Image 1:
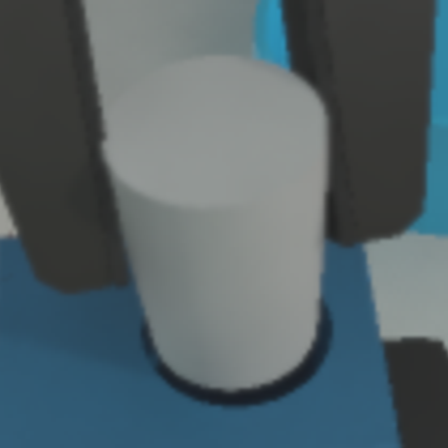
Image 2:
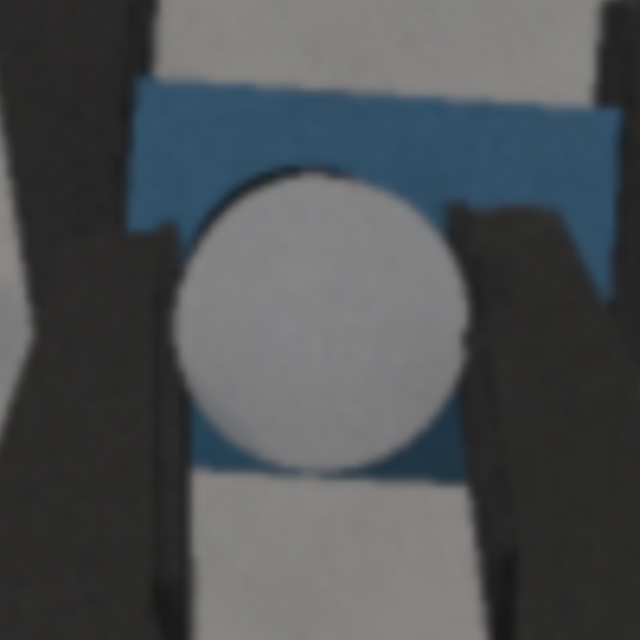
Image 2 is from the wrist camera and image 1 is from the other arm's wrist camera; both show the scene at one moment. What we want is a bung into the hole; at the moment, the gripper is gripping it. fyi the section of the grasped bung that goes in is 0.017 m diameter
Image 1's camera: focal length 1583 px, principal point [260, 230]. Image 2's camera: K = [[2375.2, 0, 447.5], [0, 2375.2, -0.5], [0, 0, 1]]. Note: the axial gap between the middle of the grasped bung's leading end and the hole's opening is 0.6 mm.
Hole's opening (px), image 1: [236, 328]
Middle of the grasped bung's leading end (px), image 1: [234, 325]
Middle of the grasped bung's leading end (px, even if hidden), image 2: [306, 286]
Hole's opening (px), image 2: [303, 286]
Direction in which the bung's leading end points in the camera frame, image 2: [-0.10, 0.03, 0.99]
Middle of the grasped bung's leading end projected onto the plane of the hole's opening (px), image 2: [306, 286]
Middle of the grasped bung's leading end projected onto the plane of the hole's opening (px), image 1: [234, 328]
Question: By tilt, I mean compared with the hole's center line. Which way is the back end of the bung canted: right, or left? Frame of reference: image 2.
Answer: It's canted right.
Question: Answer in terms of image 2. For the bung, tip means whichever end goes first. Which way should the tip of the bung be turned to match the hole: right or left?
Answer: Right
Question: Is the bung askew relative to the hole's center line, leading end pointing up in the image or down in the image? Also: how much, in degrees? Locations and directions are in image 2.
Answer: Up, 3°
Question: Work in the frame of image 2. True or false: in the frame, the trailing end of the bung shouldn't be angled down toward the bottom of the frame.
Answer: True
